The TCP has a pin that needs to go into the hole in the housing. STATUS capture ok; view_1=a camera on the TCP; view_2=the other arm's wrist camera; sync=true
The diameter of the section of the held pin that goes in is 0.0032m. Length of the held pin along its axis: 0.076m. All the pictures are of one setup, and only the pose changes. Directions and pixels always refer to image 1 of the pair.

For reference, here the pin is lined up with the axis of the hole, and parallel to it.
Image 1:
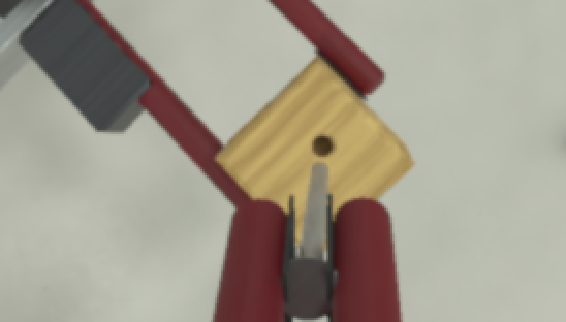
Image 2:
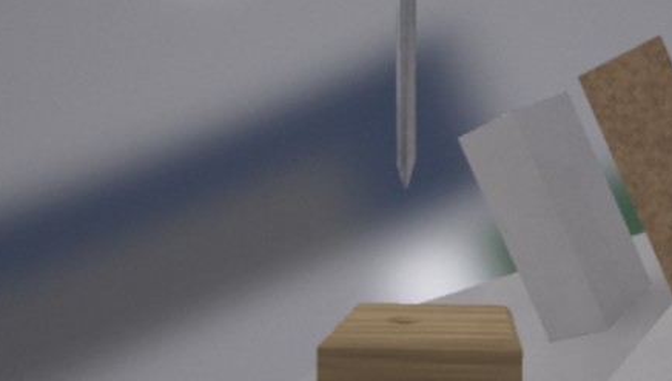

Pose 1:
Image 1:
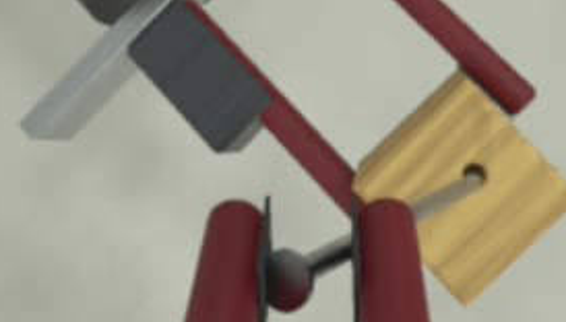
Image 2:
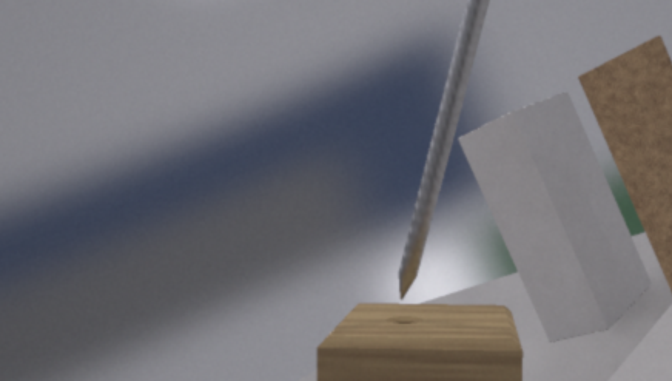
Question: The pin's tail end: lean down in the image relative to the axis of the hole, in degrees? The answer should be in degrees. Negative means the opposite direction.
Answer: -2
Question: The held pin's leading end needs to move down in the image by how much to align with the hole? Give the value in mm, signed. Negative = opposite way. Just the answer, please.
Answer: +0.2

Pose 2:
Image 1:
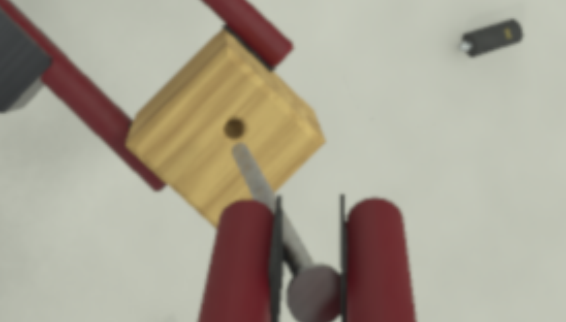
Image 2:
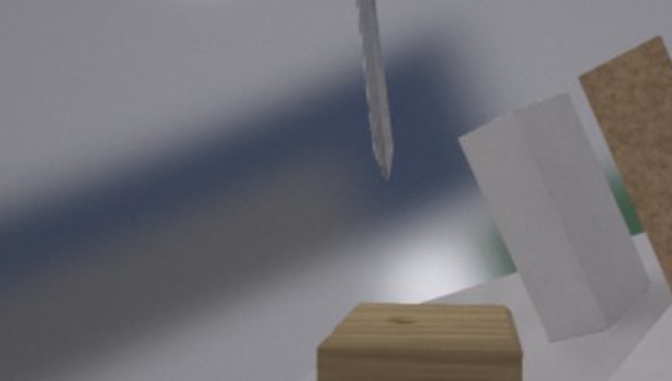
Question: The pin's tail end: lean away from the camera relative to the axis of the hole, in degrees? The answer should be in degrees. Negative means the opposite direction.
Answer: -4
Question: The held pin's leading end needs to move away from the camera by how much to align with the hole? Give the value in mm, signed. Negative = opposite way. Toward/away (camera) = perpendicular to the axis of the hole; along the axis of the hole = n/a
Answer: +3.8

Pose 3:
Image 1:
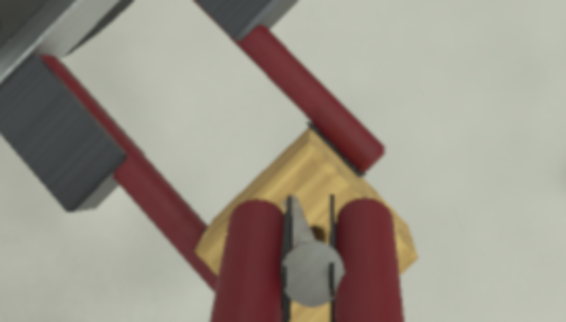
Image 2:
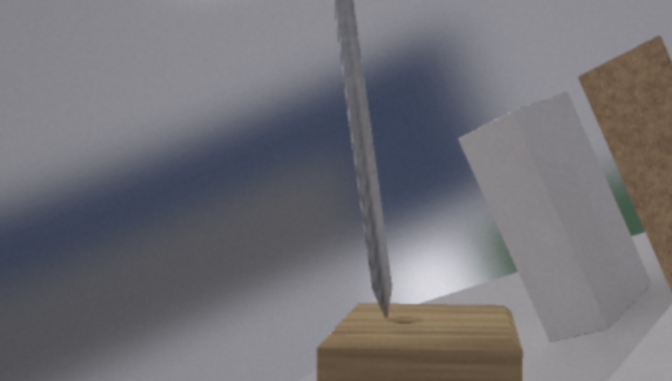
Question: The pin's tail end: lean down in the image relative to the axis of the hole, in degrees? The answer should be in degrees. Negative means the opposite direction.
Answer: -6
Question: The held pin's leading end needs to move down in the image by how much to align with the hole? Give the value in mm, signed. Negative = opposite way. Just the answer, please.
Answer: +7.8

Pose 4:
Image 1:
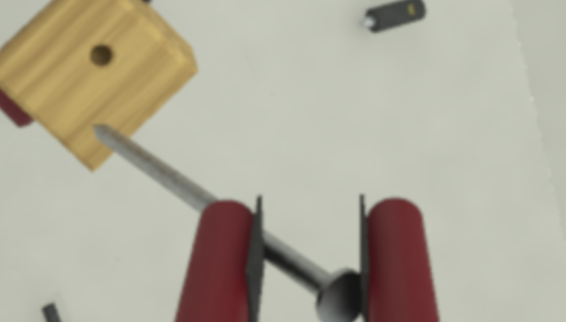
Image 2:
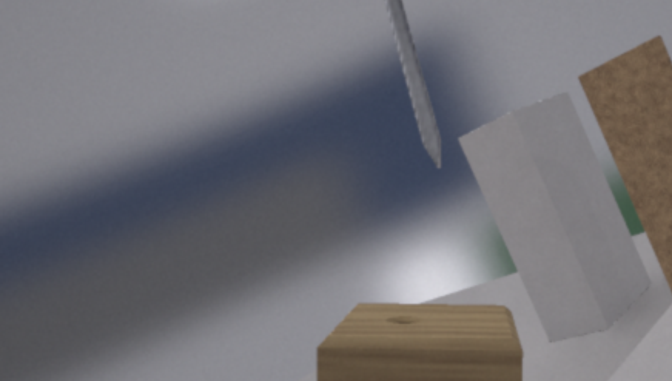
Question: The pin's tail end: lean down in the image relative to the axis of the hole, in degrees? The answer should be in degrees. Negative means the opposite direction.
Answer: +2
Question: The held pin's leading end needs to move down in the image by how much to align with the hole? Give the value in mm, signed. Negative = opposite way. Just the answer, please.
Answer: -7.3

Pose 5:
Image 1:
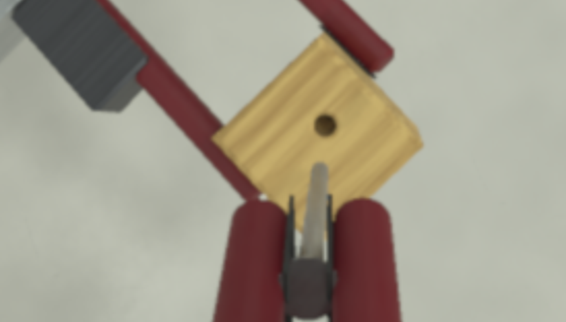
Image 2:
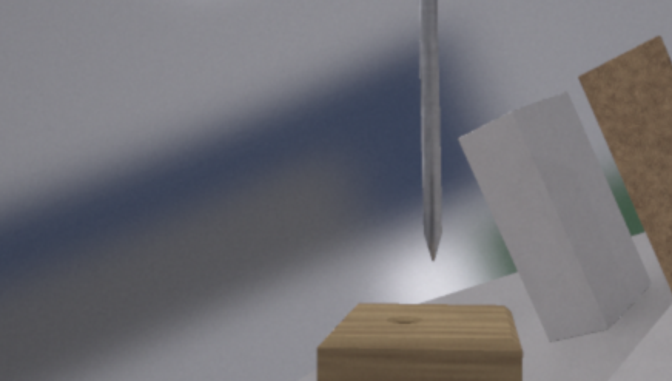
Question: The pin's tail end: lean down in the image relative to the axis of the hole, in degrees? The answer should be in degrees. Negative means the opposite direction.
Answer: 0
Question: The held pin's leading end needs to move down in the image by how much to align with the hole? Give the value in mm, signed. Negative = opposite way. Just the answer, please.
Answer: -6.1
